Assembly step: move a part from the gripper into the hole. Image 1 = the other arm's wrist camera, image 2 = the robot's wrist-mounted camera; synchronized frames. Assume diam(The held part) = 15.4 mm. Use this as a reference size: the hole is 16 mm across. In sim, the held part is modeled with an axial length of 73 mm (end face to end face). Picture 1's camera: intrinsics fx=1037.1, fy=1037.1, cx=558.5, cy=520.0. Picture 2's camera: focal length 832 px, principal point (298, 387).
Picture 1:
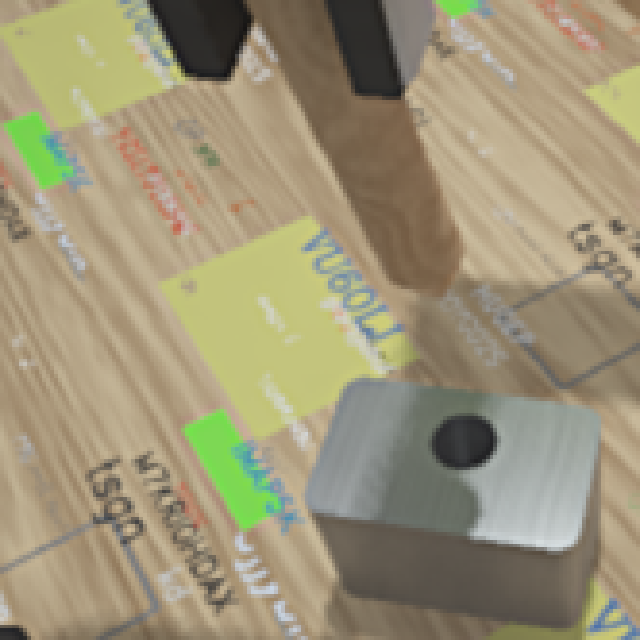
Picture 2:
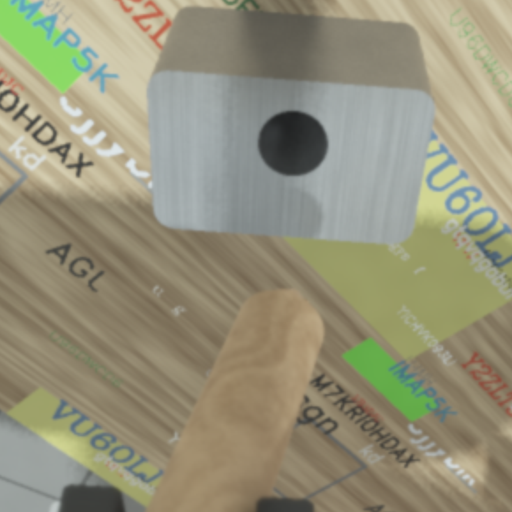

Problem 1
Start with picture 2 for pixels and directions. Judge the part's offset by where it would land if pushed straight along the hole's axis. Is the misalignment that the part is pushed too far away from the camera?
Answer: Yes
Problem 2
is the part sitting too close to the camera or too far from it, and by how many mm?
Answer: too far from the camera, 3.7 mm
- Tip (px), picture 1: (440, 293)
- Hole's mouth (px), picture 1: (464, 441)
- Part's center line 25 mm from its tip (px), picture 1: (392, 188)
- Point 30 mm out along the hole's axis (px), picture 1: (449, 357)
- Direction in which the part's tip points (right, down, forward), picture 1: [0.23, 0.52, 0.82]
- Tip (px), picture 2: (293, 295)
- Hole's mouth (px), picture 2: (293, 144)
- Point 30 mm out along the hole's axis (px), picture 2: (288, 212)
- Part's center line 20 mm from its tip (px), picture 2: (265, 365)
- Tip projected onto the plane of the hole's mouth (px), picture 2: (300, 159)
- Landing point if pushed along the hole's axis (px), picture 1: (469, 455)
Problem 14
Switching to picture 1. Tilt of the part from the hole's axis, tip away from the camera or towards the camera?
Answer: Towards
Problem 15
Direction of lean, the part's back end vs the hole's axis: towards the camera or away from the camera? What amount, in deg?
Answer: 4 deg away
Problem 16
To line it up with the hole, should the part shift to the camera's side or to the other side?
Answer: the other side
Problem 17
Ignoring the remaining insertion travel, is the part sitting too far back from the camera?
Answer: No.
